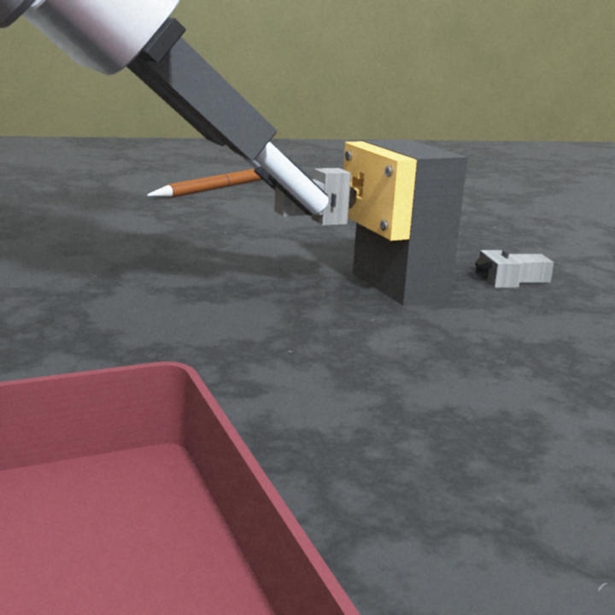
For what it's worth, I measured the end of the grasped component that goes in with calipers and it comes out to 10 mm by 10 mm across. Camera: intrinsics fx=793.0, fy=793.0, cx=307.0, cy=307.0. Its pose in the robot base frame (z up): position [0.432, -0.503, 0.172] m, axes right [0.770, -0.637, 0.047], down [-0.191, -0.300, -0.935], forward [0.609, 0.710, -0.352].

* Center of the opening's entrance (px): [356, 184]
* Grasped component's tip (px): [353, 195]
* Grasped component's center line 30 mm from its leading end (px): [296, 197]
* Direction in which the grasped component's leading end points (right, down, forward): [0.90, -0.09, 0.42]
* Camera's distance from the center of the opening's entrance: 38.2 cm
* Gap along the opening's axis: 0.2 cm
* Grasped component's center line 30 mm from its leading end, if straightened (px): [296, 198]
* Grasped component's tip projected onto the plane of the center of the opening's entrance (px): [358, 195]
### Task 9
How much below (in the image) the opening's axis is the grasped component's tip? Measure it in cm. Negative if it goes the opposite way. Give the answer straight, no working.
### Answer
+0.5
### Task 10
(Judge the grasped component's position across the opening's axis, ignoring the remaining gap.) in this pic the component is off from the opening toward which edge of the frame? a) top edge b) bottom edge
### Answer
b
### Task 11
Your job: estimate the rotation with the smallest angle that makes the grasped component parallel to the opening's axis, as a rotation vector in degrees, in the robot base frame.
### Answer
[0, -1, 0]
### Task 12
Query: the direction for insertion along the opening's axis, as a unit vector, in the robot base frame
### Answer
[0.97, -0.25, 0.00]
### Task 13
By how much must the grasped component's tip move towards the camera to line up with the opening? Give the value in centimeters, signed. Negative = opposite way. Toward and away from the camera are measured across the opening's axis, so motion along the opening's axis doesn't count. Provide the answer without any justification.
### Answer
-0.1
